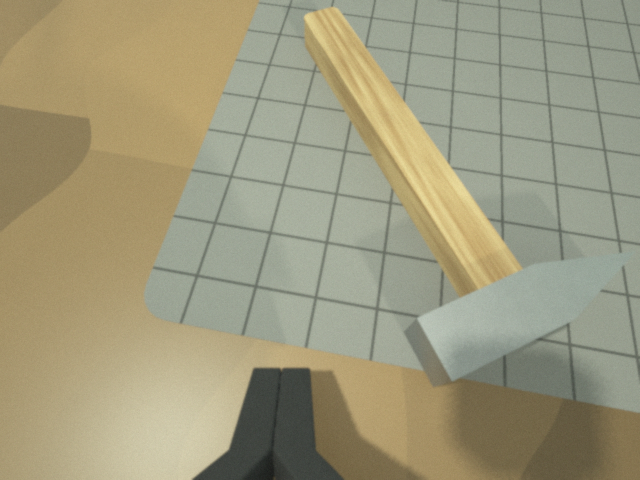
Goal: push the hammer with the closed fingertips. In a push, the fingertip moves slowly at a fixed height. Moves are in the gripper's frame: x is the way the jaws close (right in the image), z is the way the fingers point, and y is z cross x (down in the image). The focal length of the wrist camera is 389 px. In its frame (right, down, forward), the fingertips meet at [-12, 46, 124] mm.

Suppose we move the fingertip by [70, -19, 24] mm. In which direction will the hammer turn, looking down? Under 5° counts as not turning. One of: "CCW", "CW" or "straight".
straight

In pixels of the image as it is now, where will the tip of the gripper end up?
[485, 293]

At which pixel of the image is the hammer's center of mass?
[490, 289]
